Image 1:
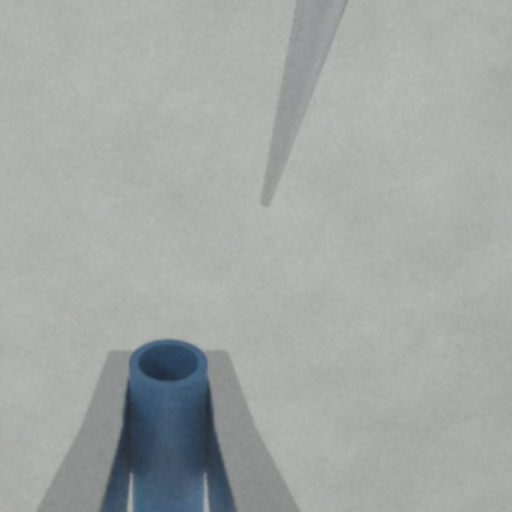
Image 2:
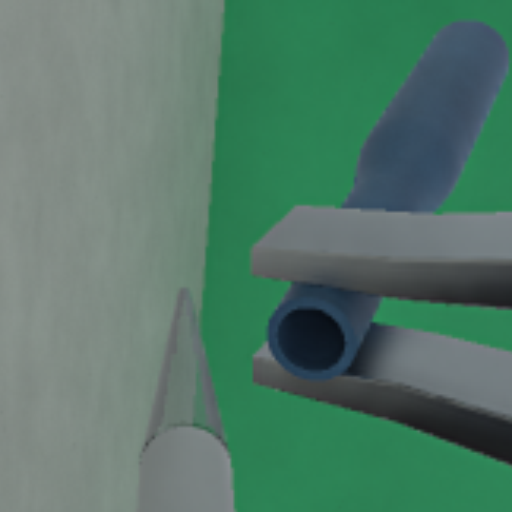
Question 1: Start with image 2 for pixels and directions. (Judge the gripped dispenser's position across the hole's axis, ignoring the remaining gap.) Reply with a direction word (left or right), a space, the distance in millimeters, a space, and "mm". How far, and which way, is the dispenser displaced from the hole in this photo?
left 11.7 mm
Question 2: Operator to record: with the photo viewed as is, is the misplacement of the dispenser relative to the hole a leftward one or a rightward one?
Leftward
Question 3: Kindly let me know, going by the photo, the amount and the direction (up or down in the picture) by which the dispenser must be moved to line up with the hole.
Down, 17.3 mm
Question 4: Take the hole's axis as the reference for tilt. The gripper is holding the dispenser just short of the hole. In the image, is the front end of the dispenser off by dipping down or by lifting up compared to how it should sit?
down
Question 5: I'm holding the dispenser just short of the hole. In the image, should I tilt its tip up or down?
Up
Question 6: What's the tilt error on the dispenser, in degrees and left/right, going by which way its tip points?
18° left
